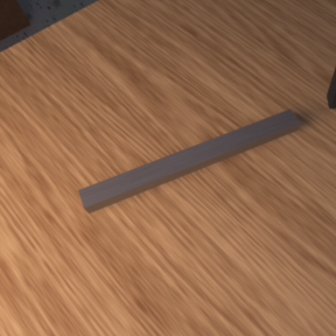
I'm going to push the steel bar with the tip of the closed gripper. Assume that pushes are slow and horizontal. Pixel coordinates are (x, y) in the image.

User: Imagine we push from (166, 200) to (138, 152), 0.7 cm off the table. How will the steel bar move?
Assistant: It slides, and turns clockwise by about 25° (seen from above).
